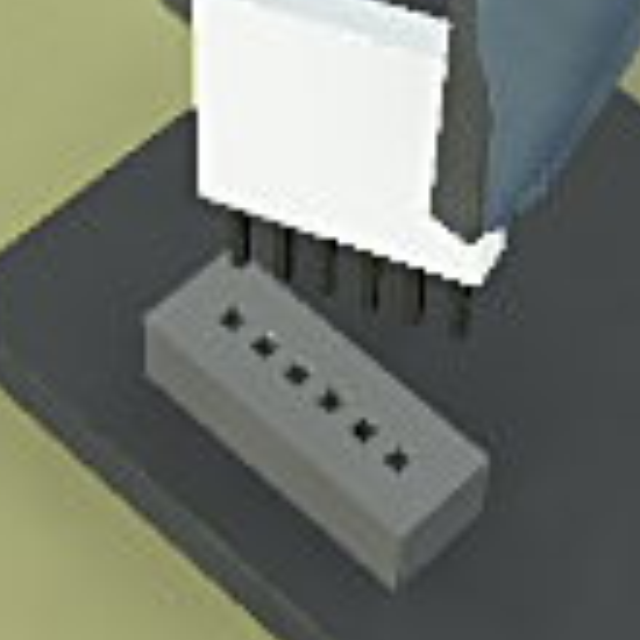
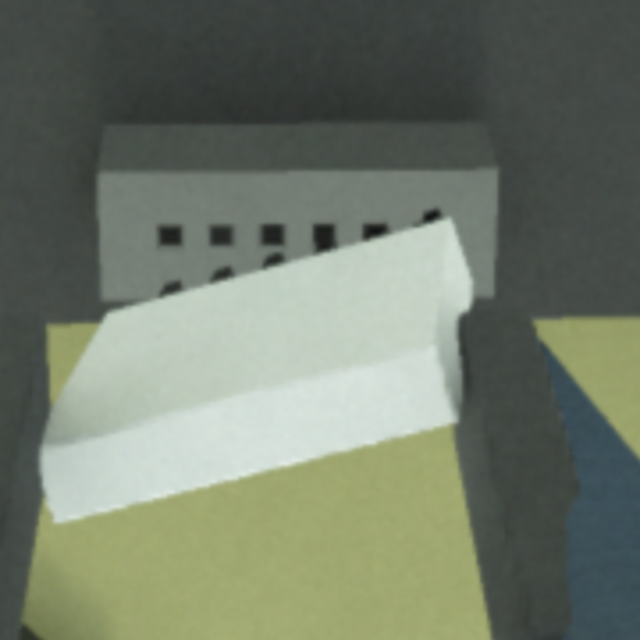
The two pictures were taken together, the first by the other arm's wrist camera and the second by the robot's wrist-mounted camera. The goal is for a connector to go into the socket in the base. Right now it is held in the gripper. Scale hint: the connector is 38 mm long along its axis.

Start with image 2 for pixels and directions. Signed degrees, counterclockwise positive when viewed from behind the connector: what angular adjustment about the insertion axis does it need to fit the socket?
-19
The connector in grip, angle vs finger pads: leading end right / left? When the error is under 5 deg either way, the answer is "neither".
Right
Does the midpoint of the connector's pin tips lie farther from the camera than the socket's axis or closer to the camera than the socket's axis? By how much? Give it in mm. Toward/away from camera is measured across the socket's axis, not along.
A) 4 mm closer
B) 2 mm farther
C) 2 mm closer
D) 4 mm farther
A
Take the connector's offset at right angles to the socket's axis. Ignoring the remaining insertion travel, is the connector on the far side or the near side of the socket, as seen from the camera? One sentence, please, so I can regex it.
It is on the near side.
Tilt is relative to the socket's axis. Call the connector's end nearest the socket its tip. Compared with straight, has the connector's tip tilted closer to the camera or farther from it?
Farther from the camera.
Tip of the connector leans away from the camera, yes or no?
Yes
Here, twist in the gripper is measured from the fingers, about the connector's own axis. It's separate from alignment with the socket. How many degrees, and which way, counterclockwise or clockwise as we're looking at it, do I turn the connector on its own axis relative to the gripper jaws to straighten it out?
19 degrees clockwise
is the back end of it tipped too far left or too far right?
left
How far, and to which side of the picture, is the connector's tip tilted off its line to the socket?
8° to the right
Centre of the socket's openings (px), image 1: (314, 386)
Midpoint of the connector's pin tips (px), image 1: (347, 298)
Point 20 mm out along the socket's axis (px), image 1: (319, 282)
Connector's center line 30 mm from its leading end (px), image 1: (351, 80)
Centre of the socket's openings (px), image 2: (298, 235)
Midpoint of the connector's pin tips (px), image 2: (302, 253)
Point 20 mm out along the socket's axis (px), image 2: (304, 337)
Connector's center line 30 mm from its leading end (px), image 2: (255, 390)
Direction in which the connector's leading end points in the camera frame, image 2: [0.13, -0.22, 0.97]
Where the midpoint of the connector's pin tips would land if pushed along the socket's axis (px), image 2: (298, 194)
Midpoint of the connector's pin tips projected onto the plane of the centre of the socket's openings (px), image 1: (343, 362)
